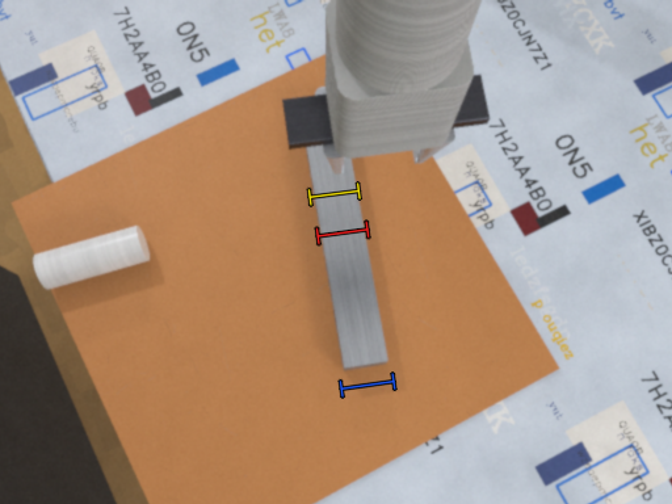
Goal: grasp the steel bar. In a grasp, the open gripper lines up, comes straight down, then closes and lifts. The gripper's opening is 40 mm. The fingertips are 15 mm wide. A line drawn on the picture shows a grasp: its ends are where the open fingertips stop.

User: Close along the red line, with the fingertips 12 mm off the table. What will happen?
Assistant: It's held firmly, and lifts cleanly.
